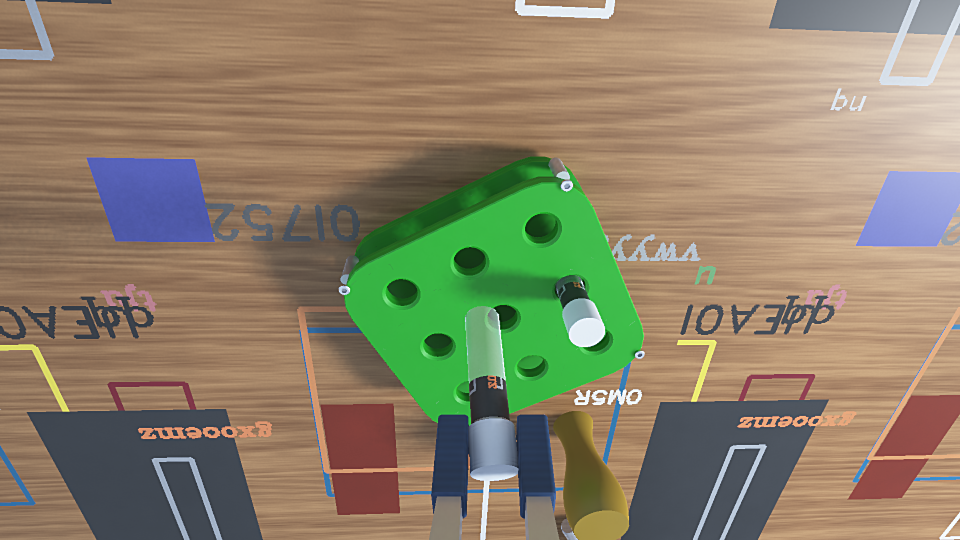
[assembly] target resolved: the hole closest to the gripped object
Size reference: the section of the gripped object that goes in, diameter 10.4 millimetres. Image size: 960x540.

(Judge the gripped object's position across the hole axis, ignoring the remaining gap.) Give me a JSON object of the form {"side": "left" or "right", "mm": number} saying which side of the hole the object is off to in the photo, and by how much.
{"side": "right", "mm": 2}

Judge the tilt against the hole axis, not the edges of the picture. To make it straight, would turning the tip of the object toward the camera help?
No

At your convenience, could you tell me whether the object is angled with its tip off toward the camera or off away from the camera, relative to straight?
Toward

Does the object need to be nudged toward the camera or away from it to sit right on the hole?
Away from it

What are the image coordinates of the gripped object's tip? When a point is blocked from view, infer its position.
[481, 314]

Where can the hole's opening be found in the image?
[469, 263]

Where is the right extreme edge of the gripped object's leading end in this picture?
[496, 313]

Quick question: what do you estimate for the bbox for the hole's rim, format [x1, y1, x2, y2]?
[453, 248, 486, 277]

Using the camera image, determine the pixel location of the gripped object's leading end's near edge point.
[480, 306]

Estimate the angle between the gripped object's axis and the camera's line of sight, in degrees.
56

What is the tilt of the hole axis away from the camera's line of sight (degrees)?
30

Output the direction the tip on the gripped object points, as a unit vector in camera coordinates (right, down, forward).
[-0.07, -0.78, 0.62]

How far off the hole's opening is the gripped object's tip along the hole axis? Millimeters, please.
36 mm

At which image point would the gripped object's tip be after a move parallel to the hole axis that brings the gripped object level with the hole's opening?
[475, 257]

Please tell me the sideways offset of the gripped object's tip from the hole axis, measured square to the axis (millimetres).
3
